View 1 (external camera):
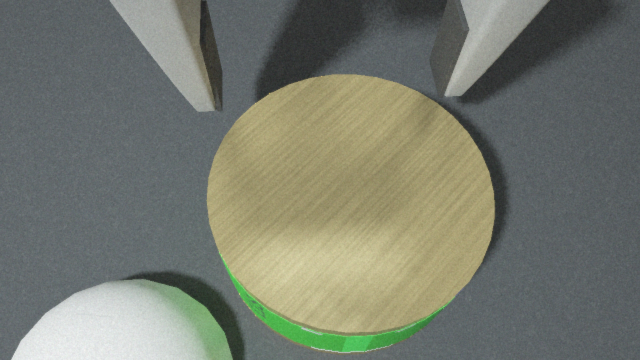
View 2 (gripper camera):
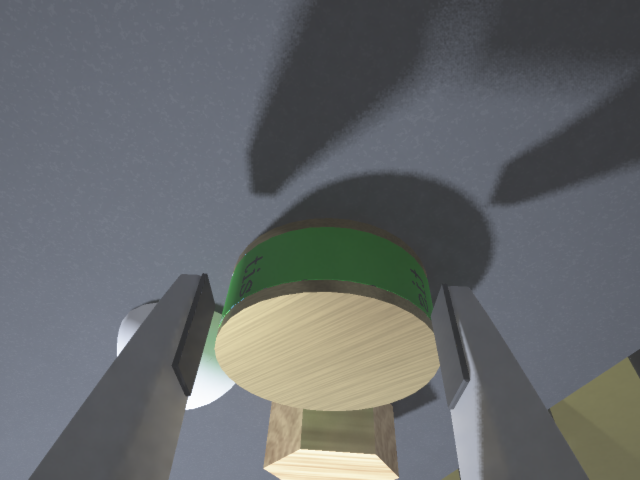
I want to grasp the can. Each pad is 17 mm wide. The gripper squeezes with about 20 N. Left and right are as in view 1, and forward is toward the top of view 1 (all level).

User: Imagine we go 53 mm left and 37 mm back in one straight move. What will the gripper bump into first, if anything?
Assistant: The can
